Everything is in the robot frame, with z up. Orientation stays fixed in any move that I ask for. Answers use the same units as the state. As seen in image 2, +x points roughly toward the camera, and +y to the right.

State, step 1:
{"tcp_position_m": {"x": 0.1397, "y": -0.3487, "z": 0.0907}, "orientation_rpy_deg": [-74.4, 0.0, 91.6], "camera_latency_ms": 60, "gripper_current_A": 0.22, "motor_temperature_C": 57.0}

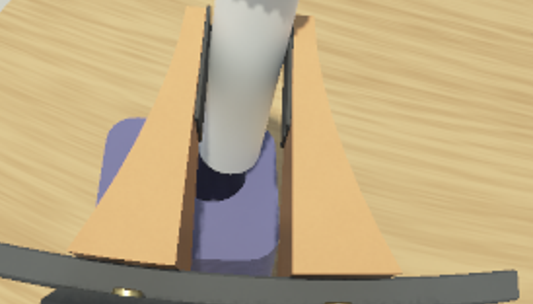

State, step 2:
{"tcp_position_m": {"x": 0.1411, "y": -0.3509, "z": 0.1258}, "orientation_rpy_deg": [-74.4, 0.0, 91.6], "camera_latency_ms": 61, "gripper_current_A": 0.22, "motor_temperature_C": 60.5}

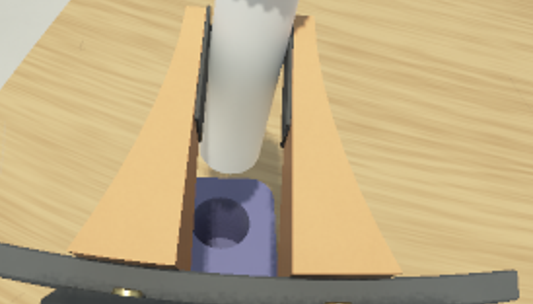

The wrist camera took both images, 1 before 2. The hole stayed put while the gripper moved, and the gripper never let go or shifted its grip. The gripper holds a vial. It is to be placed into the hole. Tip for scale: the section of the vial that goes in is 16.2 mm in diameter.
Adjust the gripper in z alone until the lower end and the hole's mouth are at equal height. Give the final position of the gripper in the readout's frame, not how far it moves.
{"x": 0.1411, "y": -0.3509, "z": 0.0870}

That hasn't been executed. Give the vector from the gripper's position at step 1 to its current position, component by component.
{"x": 0.0014, "y": -0.0022, "z": 0.0351}
